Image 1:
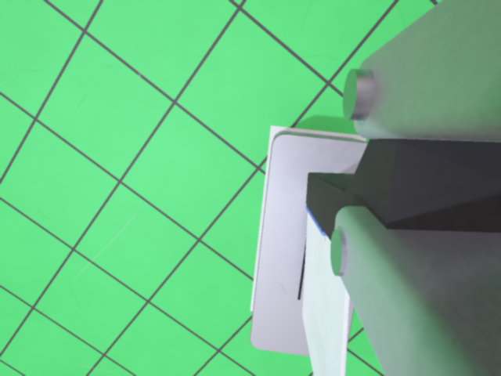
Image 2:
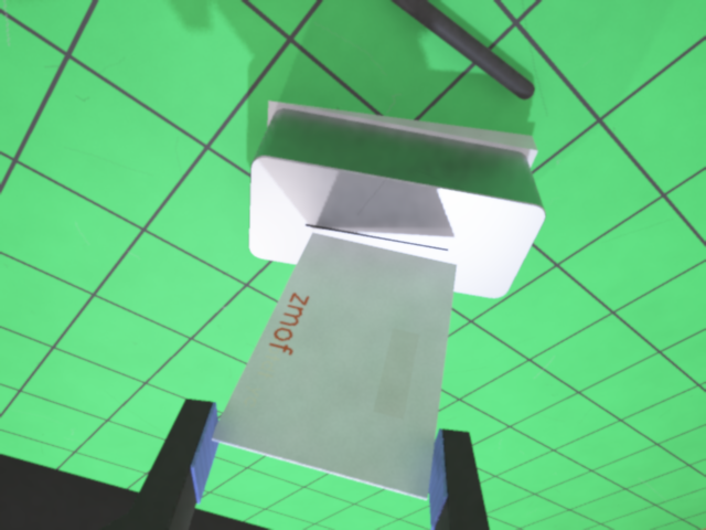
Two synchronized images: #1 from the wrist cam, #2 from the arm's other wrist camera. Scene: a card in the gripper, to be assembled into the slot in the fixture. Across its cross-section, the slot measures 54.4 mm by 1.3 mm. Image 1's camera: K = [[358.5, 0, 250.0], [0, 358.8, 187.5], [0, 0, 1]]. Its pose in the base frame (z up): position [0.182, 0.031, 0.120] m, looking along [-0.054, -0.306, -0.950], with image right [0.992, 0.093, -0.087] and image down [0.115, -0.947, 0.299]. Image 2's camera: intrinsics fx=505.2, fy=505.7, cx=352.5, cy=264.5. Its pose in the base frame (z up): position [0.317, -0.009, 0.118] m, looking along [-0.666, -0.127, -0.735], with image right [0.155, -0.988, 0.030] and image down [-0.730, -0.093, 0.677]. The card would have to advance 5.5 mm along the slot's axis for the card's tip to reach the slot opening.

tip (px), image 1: [306, 254]
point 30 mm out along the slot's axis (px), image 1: [312, 272]
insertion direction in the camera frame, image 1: [0.08, -0.19, 0.98]
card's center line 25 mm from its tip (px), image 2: [369, 295]
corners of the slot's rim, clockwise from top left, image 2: [307, 224], [446, 248], [445, 251], [307, 226]
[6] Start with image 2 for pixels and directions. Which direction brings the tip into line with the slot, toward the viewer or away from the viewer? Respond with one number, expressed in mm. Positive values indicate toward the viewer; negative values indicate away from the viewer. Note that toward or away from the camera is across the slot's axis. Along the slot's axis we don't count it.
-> 0
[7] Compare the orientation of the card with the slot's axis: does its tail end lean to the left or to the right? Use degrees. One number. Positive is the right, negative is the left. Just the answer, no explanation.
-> -9
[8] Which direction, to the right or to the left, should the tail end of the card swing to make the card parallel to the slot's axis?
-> right
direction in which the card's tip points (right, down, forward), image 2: [0.23, -0.64, 0.74]
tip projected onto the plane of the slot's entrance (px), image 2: [384, 239]
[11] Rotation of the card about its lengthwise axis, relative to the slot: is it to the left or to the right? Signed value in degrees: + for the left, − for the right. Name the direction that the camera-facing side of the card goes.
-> 4
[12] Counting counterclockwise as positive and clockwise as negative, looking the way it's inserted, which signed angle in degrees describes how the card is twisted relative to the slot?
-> 4°
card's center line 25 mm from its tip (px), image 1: [312, 269]
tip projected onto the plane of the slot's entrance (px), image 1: [305, 249]
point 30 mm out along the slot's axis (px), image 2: [372, 294]
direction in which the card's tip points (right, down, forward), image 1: [0.07, -0.04, 1.00]
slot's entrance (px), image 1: [306, 244]
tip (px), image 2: [383, 248]
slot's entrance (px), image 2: [377, 237]
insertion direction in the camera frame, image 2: [0.08, -0.66, 0.75]
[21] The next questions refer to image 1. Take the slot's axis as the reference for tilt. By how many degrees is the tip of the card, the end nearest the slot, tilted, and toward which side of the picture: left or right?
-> 2° to the left
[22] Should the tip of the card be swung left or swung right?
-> It should be swung right.
